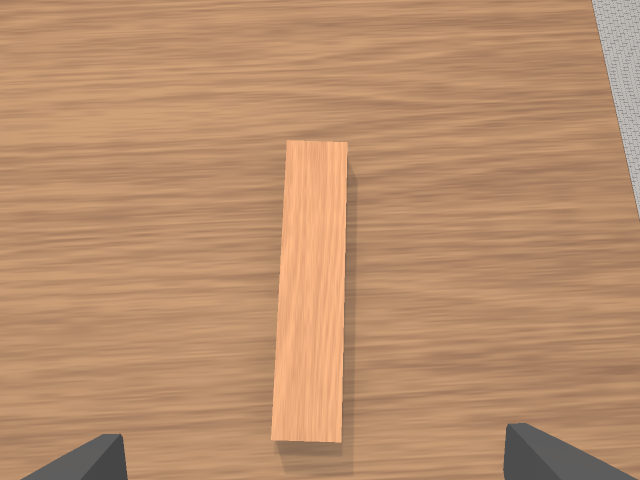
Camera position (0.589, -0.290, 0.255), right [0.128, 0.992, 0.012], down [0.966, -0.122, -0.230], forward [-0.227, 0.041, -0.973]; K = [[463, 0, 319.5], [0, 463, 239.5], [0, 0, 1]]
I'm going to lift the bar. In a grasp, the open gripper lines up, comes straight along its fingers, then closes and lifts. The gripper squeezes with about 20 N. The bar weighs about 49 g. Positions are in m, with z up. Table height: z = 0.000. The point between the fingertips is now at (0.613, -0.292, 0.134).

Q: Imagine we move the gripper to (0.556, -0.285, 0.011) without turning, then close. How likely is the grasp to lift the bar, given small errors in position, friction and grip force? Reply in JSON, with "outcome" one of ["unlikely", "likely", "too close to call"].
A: {"outcome": "likely"}

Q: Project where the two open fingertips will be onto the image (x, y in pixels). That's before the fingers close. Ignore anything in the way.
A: (228, 286) and (401, 282)

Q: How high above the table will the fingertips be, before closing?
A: 0.011 m

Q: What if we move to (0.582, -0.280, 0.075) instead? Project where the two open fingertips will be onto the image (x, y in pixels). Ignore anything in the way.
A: (215, 330) and (455, 325)

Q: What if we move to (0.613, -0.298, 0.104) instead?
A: (144, 439) and (446, 431)

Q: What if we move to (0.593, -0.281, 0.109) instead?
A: (192, 362) and (492, 355)
